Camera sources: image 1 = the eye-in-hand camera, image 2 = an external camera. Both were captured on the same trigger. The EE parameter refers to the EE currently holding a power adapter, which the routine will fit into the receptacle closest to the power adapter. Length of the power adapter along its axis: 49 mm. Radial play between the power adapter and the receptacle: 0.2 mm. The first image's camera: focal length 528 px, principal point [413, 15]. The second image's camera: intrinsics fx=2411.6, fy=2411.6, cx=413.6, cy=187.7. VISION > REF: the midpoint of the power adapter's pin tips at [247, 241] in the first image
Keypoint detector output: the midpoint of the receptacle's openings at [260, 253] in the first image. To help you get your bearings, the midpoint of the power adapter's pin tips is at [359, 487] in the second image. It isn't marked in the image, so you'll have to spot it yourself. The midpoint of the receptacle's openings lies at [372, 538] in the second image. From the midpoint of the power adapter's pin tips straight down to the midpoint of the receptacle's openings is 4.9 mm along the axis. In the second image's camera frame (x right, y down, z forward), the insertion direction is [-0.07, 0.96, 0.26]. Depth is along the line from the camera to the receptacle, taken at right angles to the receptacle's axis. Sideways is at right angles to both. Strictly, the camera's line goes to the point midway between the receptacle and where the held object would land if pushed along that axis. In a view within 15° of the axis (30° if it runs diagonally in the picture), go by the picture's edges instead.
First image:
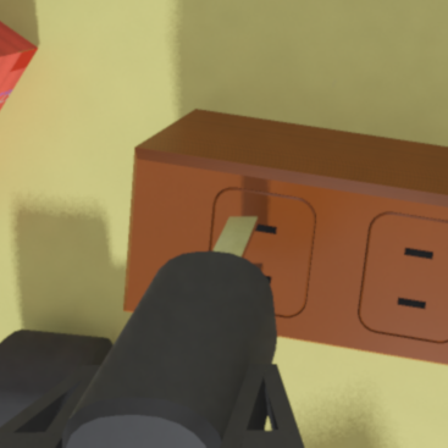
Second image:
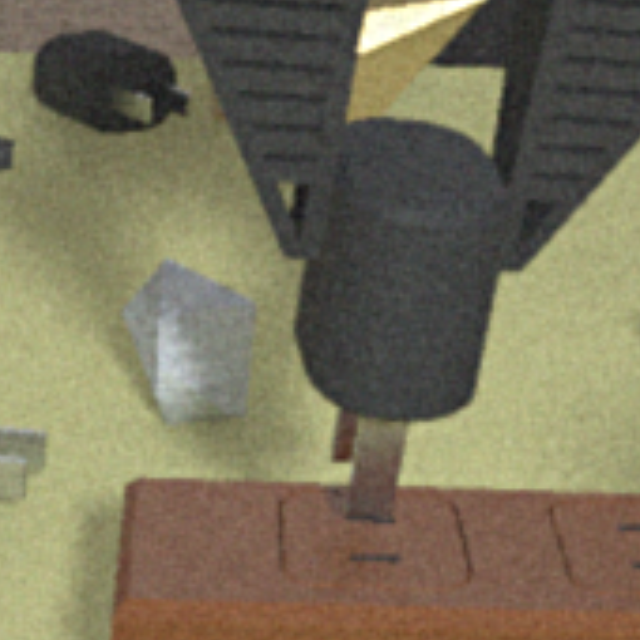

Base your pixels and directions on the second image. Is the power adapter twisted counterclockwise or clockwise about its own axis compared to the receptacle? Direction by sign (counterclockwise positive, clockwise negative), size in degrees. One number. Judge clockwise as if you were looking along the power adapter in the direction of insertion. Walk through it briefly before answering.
Across its tip, its midline runs from [336, 486] to [382, 488]
Matched to the receptacle, that would run from [336, 485] to [382, 490]
So it's rolled about 8° counterclockwise
=> 8
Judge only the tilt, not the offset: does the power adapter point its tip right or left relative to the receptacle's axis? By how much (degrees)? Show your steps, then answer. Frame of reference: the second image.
Tip at [359, 487]
30 mm back along its center line: [395, 292]
If it were straight, that would be at [373, 275]
The difference has a component of 23.3 px right
At about 7.68 px/mm, that's 23.3 / 7.68 = 3.0 mm
Its back end leans asin(3.0 / 30) = 6° that way, so its tip points left
=> 6° left
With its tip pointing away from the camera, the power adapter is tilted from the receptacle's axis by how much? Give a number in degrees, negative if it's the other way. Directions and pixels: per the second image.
9
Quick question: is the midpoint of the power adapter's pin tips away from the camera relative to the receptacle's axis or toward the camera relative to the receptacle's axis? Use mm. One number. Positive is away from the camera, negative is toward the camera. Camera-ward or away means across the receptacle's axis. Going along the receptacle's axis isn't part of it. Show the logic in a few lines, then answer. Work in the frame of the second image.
The second image: tip at [359, 487], receptacle at [372, 538]
The first image: tip at [247, 241], receptacle at [260, 253]
Let g be the gap along the axis, d the offset away from the second image's camera, and s the offset to the right in the second image
s ≈ -2.2 mm
In the second image it looks 6.7 mm out along the axis: 0.92 g + 0.4 d = 6.7
In the first image it looks -0.7 mm out along the axis: 0.58 g - 0.77 d - 0.27 s = -0.7
Solving: g = 4.9 mm, d = 5.4 mm
=> 5.4
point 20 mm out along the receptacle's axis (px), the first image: [225, 309]
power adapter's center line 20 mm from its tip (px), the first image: [216, 315]
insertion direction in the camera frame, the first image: [0.06, -0.12, 0.99]
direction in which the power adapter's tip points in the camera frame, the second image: [-0.16, 0.89, 0.42]
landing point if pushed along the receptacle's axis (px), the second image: [357, 521]
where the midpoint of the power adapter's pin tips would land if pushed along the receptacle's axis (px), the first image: [255, 230]
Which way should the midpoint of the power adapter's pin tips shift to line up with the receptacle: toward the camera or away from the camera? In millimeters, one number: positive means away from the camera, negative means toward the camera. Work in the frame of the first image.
4.3
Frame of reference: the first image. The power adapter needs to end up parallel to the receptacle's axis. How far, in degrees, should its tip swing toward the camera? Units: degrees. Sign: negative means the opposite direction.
-7
